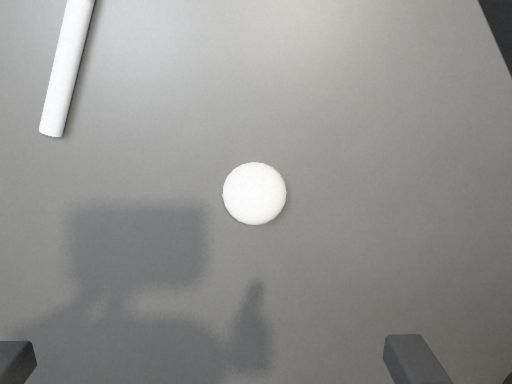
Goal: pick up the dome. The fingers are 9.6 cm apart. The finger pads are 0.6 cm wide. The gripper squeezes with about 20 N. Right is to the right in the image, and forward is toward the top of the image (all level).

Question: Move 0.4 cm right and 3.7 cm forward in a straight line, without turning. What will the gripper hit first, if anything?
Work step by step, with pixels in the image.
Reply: Path of the gripper's tip: (211, 350) to (220, 226)
Height above the table: 20.6 cm to 20.6 cm
Nothing is in the way.
Answer: Nothing
